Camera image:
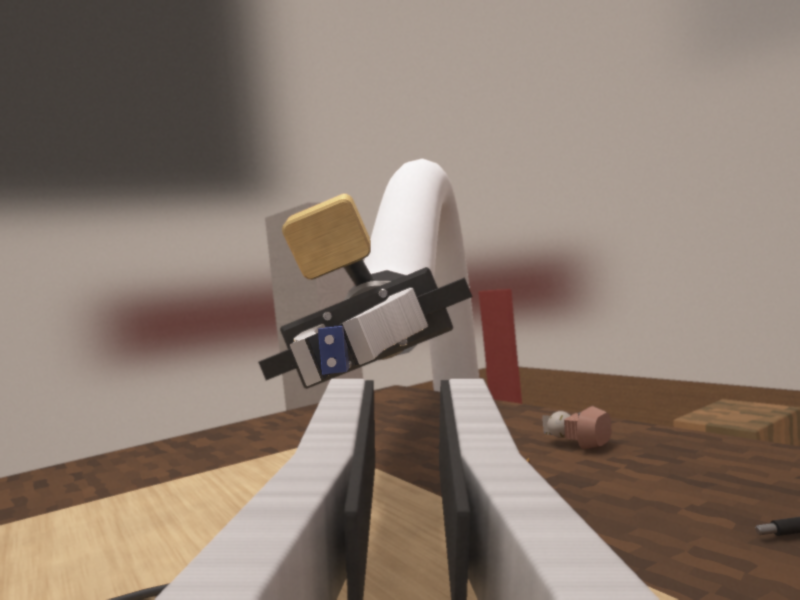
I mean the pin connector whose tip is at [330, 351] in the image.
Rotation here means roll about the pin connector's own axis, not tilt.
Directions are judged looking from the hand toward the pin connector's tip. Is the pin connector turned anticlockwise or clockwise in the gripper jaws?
anticlockwise
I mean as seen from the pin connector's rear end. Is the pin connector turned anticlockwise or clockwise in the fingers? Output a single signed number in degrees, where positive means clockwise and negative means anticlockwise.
-16
